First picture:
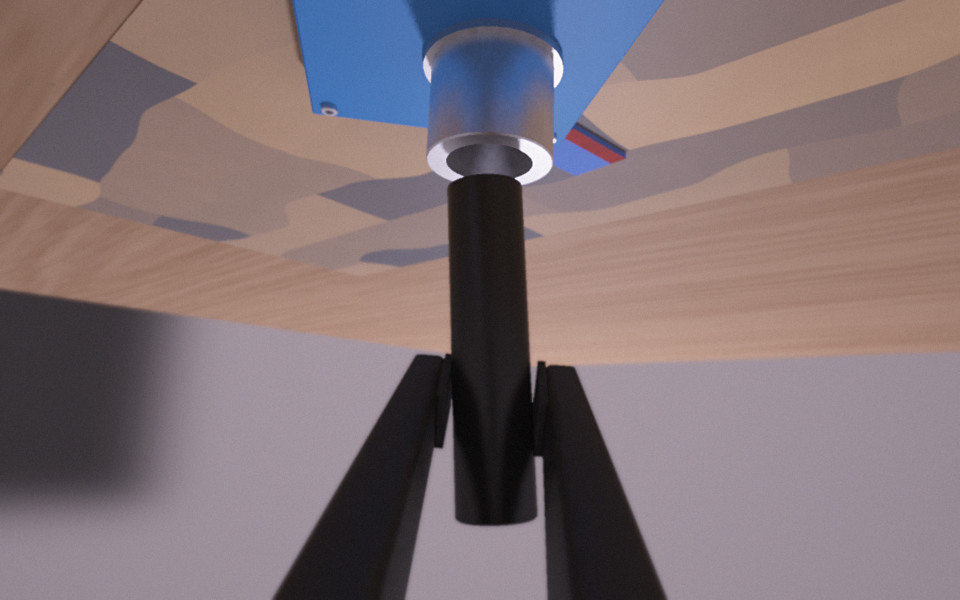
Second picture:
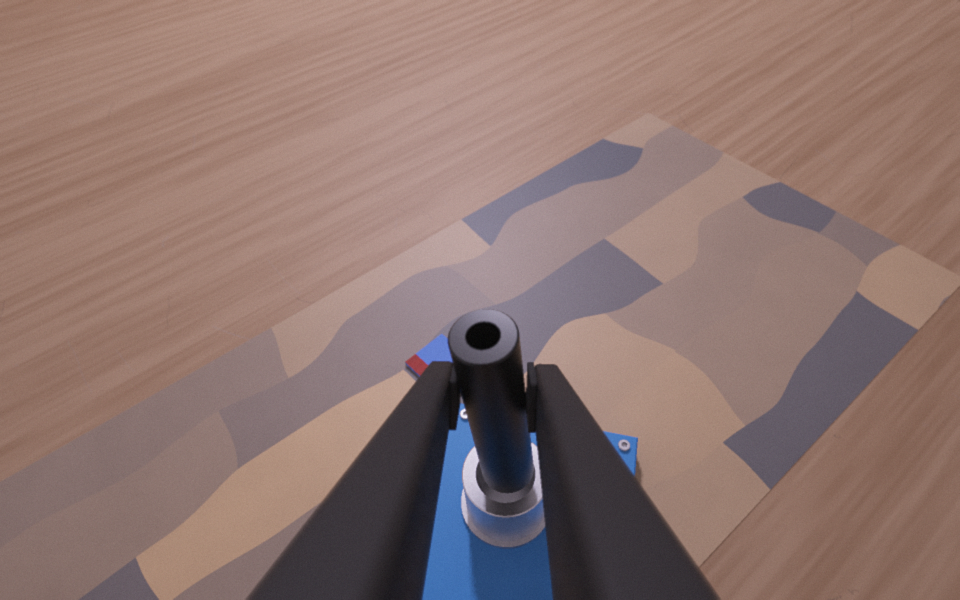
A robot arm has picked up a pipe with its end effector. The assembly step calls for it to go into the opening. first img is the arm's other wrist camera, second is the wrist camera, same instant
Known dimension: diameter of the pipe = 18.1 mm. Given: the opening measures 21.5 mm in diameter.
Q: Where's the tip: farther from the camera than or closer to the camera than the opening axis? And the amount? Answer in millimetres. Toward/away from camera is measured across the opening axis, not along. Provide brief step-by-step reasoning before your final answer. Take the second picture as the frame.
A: The second picture: tip at x=507, y=467, opening at x=505, y=473
The first picture: tip at x=484, y=188, opening at x=489, y=163
Let g be the gap along the axis, d the offset away from the second picture's camera, and s the offset to the right in the second picture
s ≈ 0.9 mm
In the second picture it looks 1.7 mm out along the axis: 0.4 g + 0.92 d = 1.7
In the first picture it looks 5.9 mm out along the axis: 0.91 g + 0.41 d + 0.02 s = 5.9
Solving: g = 7.0 mm, d = -1.2 mm
=> 1.2 mm closer
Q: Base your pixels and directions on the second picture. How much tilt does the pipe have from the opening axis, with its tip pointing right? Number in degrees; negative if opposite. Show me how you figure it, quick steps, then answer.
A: Tip at x=507, y=467
50 mm back along its center line: x=493, y=390
If it were straight, that would be at x=505, y=391
The difference has a component of 12.5 px left
At about 3.55 px/mm, that's 12.5 / 3.55 = 3.5 mm
Its rear end leans asin(3.5 / 50) = 4° that way, so its tip points right
=> +4
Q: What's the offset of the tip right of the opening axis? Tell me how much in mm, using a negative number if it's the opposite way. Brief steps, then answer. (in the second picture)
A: Tip at x=507, y=467, opening at x=505, y=473
Gap along the axis ≈ 7.0 mm
Pushed straight in, it lands at x=508, y=476
Its miss has a component of 2.4 px right
Scale that way ≈ 2.81 px/mm
Offset = 2.4 / 2.81 = 0.9 mm
=> +0.9
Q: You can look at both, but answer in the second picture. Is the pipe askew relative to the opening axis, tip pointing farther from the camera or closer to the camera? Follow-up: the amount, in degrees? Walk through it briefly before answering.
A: Tip at x=507, y=467
50 mm back along its center line: x=493, y=390
If it were straight, that would be at x=505, y=391
The difference has a component of 1.8 px farther from the camera
At about 3.07 px/mm, that's 1.8 / 3.07 = 0.6 mm
Its rear end leans asin(0.6 / 50) = 1° that way, so its tip points closer to the camera
=> 1 degree closer
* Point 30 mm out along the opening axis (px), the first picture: x=484, y=282
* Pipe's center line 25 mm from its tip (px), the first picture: x=488, y=289
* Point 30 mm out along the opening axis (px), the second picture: x=504, y=433
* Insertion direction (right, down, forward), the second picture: [0.04, 0.65, 0.76]
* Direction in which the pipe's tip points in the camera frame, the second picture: [0.11, 0.65, 0.75]
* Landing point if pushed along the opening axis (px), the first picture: x=485, y=161
